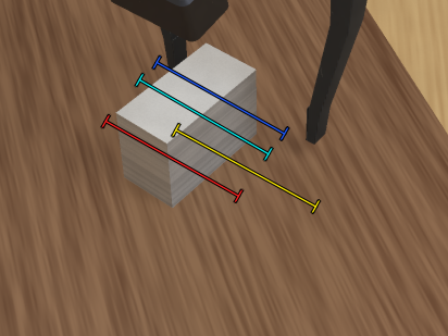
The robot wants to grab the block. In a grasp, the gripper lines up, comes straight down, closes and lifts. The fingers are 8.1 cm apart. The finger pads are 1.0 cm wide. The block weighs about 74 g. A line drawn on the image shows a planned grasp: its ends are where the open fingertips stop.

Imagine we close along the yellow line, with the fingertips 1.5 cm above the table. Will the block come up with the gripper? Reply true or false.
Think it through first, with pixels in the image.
Open fingertips: [175, 130] and [315, 206]
Way in: a finger hits the block at [165, 93].
Answer: false
